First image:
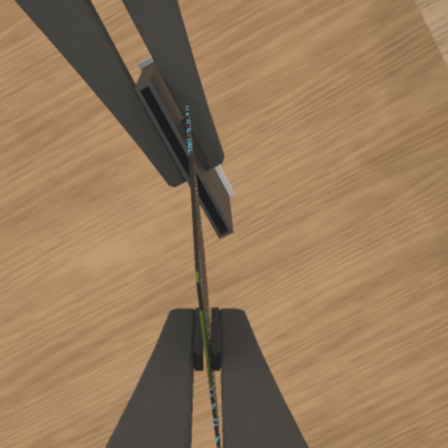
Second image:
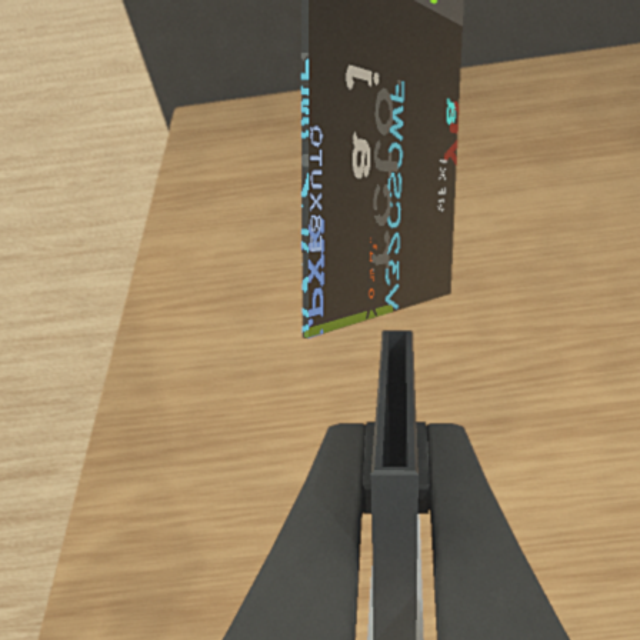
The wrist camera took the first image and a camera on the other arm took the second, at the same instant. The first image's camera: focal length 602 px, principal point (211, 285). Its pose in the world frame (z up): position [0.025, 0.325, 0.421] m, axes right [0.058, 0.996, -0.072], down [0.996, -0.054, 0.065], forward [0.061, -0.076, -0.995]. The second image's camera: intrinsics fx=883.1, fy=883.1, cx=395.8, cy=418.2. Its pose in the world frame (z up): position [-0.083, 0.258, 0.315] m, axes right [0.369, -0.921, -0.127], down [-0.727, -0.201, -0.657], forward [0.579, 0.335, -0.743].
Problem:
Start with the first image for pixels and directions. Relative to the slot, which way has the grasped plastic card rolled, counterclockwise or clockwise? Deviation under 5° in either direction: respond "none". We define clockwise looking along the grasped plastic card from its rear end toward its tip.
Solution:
Clockwise

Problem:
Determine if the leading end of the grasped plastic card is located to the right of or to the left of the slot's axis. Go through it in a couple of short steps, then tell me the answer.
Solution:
Tip at (196, 186), slot at (187, 165)
Gap along the axis ≈ 10.1 mm
Pushed straight in, it lands at (196, 175)
Its miss has a component of 9.5 px right
Scale that way ≈ 2.99 px/mm
Offset = 9.5 / 2.99 = 3.2 mm
So: Right

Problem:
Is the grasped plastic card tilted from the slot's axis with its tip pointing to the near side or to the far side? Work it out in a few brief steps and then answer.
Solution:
Tip at (196, 186)
50 mm back along its center line: (203, 280)
If it were straight, that would be at (195, 258)
The difference has a component of 22.3 px to the far side
At about 3.47 px/mm, that's 22.3 / 3.47 = 6.4 mm
Its rear end leans asin(6.4 / 50) = 7° that way, so its tip points to the near side
So: Near side

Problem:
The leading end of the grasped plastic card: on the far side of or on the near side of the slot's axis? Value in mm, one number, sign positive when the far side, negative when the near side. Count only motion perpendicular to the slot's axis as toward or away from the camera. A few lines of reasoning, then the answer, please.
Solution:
The first image: tip at (196, 186), slot at (187, 165)
The second image: tip at (389, 312), slot at (396, 385)
Let g be the gap along the axis, d the offset away from the first image's camera, and s the offset to the right in the first image
s ≈ 3.2 mm
In the first image it looks 6.5 mm out along the axis: 0.32 g + 0.95 d - 0.02 s = 6.5
In the second image it looks 11.0 mm out along the axis: 0.94 g + 0.3 d + 0.18 s = 11.0
Solving: g = 10.0 mm, d = 3.6 mm
So: 3.6

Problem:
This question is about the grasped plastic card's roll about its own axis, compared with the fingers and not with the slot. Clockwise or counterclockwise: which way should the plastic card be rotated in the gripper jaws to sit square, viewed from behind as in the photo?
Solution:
Clockwise

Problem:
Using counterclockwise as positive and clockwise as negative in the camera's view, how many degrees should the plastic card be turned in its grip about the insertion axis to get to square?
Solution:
-5°
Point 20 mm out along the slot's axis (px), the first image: (185, 187)
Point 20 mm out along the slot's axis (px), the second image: (396, 253)
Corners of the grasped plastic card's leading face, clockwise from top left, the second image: (307, 337), (443, 295), (448, 295), (313, 337)
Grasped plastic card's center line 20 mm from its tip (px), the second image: (393, 175)
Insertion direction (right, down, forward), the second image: [0.00, 0.92, 0.38]
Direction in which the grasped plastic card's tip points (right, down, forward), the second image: [-0.03, 0.97, 0.26]
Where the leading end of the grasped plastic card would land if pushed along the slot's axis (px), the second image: (390, 375)

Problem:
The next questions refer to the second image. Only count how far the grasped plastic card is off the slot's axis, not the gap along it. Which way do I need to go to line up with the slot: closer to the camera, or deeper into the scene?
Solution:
Closer to the camera.
